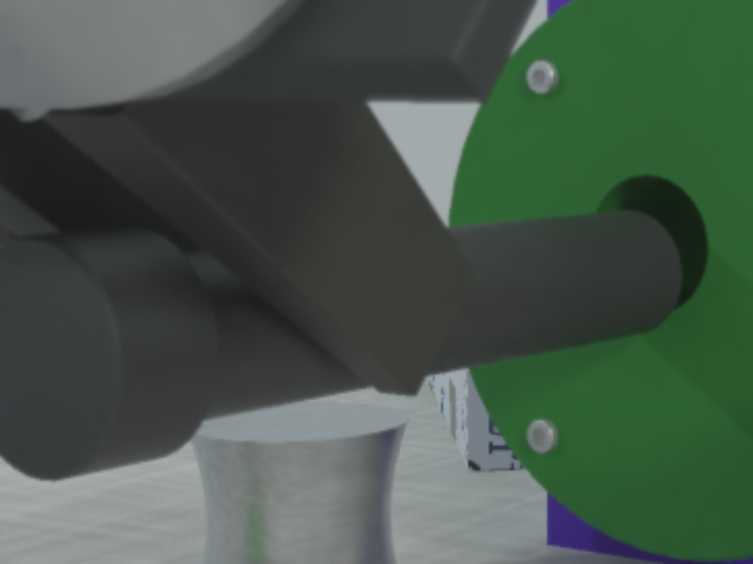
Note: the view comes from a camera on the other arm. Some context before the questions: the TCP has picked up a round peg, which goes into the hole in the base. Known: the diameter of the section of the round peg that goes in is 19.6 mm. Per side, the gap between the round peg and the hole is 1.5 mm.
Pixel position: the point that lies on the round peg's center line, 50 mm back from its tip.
(420, 303)

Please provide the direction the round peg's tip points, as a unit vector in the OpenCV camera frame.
[0.49, -0.05, 0.87]

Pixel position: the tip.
(637, 271)

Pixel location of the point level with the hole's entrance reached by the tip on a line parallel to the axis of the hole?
(648, 269)

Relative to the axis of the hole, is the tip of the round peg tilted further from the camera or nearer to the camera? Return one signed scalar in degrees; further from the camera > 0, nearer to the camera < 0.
-1.2

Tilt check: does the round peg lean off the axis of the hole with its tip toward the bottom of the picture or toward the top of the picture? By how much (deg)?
down, 0.2°

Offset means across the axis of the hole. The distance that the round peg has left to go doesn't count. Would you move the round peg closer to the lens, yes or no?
Yes

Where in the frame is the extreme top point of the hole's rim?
(638, 175)

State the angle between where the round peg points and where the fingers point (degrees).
39.1°
